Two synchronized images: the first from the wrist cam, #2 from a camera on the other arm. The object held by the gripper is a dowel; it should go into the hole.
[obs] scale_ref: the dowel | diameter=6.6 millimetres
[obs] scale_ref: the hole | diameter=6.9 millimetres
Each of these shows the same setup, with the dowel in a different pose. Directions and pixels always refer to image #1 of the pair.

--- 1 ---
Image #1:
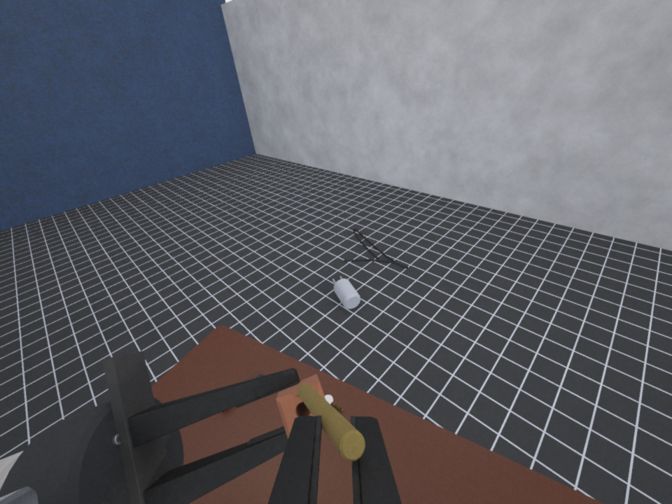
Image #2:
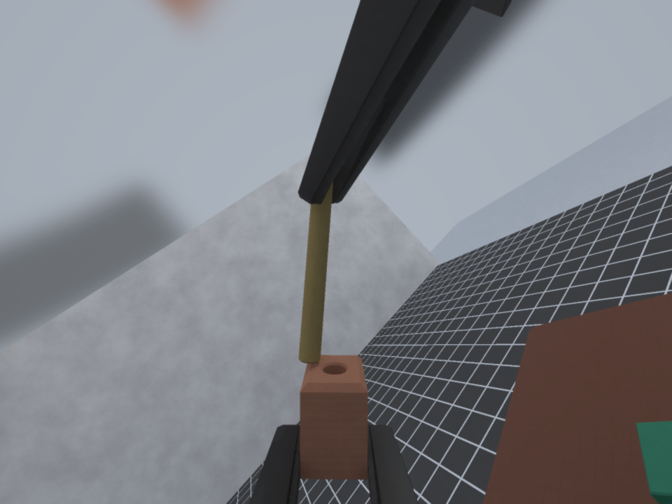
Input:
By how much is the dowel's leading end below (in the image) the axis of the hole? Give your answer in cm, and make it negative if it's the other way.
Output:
-0.83
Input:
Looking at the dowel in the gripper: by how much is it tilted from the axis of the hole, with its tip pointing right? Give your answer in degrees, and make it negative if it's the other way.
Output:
-9
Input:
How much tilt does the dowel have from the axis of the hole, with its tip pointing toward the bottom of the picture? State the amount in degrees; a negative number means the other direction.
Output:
0
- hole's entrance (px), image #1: (303, 410)
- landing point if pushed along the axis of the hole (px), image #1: (304, 390)

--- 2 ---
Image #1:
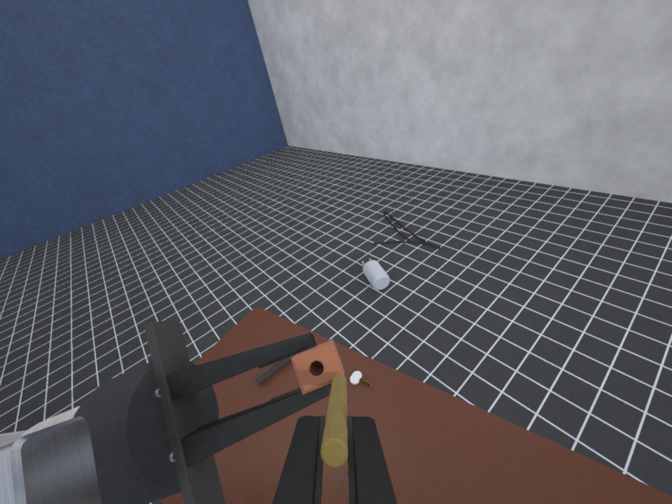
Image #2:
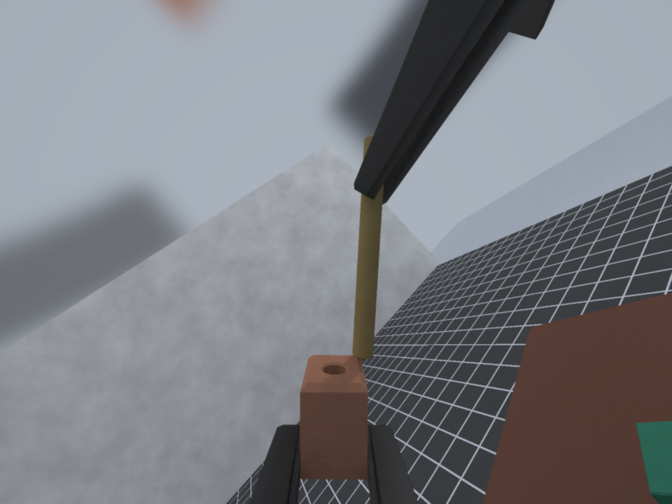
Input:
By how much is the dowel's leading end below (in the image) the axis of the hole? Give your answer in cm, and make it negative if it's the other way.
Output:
0.52
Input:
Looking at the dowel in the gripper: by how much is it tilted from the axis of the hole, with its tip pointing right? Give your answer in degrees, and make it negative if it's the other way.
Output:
1
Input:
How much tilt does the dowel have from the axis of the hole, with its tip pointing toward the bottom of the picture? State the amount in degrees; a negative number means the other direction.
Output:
-3
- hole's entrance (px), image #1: (316, 368)
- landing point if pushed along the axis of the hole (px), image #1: (339, 380)
